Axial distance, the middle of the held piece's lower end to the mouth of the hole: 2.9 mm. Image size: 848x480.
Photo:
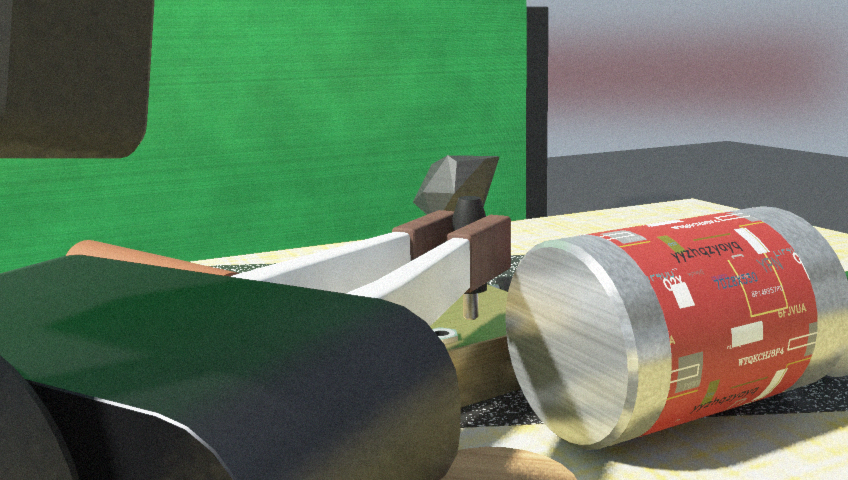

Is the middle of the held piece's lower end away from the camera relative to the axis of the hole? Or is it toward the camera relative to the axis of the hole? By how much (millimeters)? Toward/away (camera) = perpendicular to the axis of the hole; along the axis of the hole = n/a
Away, 7.2 mm

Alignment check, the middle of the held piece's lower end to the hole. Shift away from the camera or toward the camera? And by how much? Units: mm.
Toward, 7.2 mm

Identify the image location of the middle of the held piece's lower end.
(470, 318)

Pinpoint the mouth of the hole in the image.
(441, 333)

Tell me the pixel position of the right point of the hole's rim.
(449, 333)

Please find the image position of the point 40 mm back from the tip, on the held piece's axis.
(469, 209)

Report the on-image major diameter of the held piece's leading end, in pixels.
11 px

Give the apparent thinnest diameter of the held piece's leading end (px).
3 px

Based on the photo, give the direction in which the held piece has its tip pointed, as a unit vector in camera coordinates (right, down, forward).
[0.02, 0.97, 0.23]

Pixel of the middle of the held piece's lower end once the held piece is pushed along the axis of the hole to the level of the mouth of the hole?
(470, 326)
